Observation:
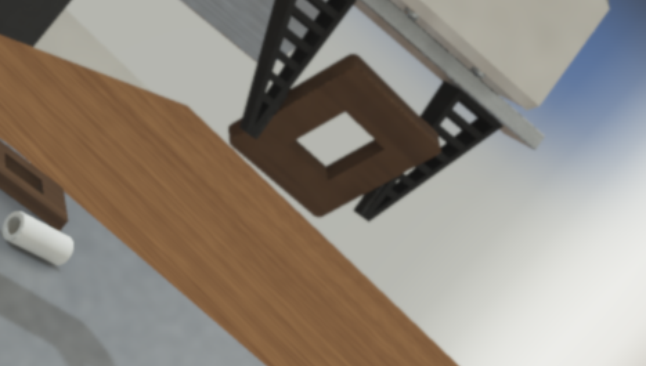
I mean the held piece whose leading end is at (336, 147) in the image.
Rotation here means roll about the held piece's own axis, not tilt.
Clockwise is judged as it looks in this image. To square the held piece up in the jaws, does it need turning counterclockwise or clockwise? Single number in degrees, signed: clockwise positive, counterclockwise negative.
-4.5
